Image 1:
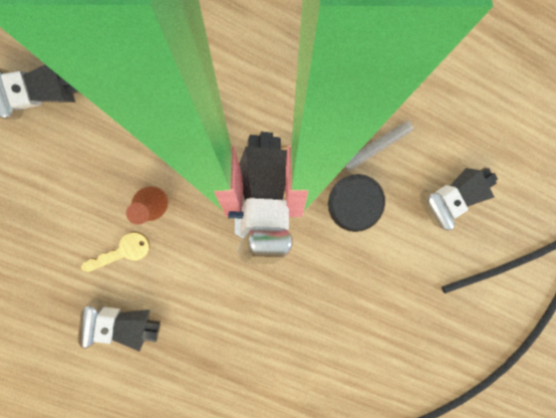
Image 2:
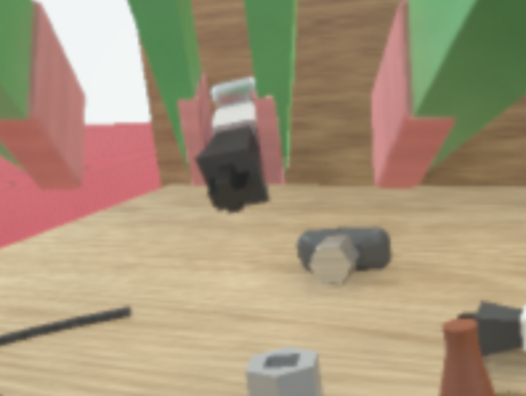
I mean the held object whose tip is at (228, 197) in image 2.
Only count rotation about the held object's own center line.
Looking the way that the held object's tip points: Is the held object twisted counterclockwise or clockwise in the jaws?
clockwise

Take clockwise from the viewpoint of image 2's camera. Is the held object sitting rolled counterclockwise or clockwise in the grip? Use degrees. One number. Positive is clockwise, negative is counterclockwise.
-12
